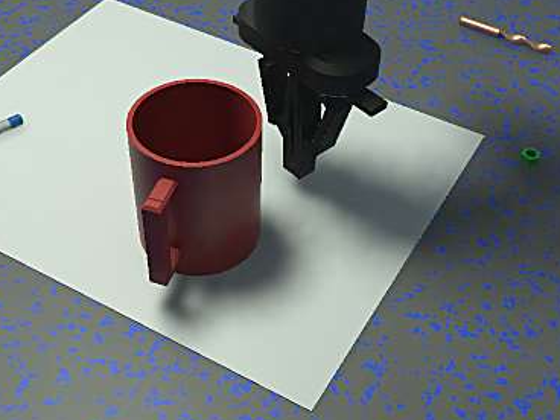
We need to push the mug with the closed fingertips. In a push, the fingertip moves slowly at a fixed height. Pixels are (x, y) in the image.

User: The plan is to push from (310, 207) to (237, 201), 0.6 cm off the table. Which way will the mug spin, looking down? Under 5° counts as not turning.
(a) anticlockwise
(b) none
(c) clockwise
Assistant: a
